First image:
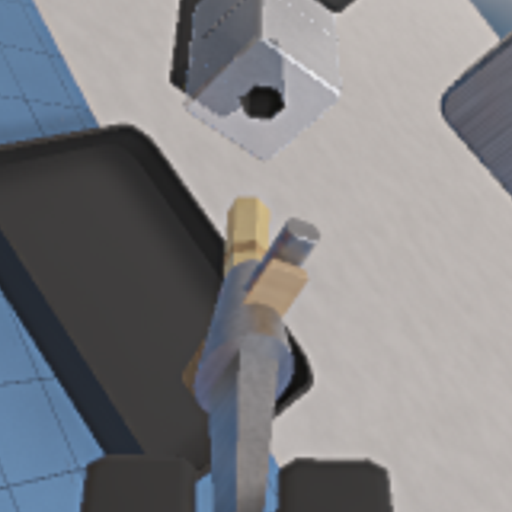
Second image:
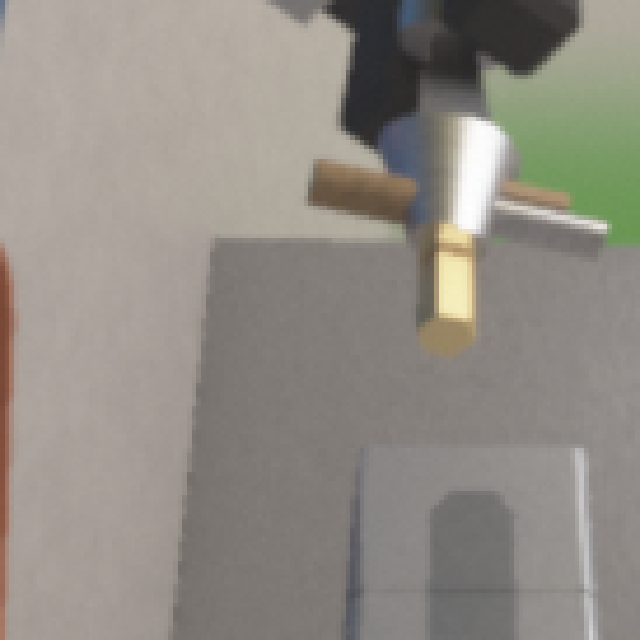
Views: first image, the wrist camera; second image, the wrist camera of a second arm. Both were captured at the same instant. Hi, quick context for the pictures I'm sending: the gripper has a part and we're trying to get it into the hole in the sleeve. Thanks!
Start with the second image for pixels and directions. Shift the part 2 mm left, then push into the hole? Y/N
No. That move goes the wrong way. Roll the part 16° clockwise, as seen from its back end. Move the part 2 mm right. Then slide it straight in.
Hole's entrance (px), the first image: (262, 102)
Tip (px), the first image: (248, 209)
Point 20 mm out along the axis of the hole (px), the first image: (260, 208)
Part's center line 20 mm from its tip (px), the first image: (244, 343)
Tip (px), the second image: (446, 335)
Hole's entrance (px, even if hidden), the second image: (471, 517)
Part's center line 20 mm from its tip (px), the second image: (449, 182)
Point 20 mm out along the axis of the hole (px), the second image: (471, 323)
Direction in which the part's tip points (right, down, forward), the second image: [0.00, 0.51, -0.86]
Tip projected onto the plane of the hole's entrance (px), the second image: (442, 518)
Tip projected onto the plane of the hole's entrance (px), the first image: (251, 111)
